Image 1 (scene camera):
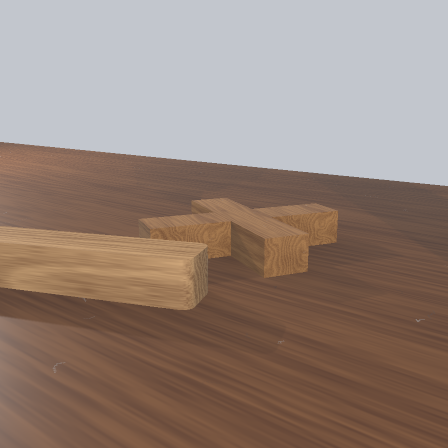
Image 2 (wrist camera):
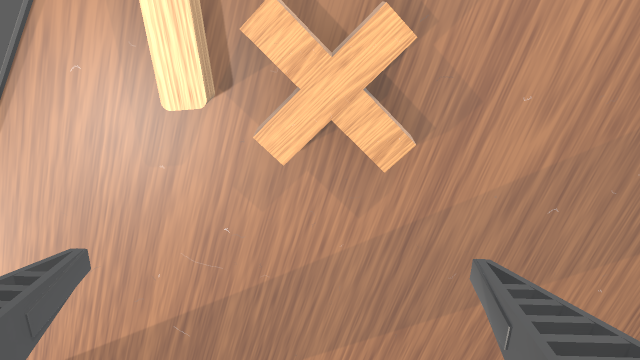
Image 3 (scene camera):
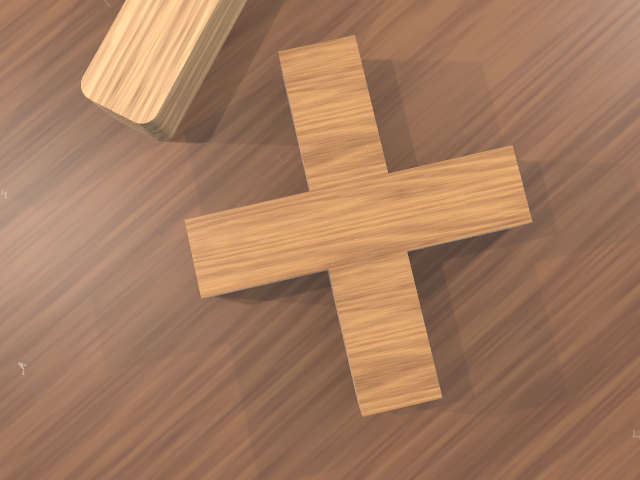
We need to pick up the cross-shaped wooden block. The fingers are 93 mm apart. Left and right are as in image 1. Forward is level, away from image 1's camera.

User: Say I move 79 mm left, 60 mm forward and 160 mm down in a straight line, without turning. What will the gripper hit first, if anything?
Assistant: Nothing
